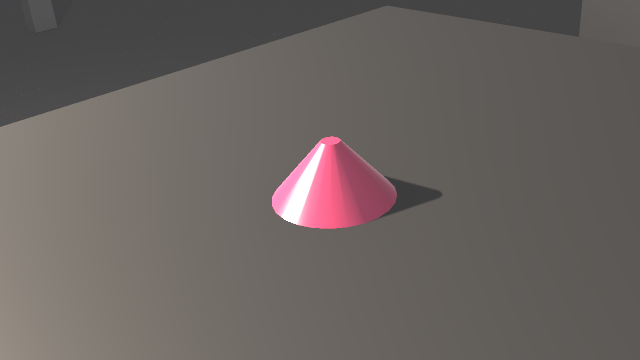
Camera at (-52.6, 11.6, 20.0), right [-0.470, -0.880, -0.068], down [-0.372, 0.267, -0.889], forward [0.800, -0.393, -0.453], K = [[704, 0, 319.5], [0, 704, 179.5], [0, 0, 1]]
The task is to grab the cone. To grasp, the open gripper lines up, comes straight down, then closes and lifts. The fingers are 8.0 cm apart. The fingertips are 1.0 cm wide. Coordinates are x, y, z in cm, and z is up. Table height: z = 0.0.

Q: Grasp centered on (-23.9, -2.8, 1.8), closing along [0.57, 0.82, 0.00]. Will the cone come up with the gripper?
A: No
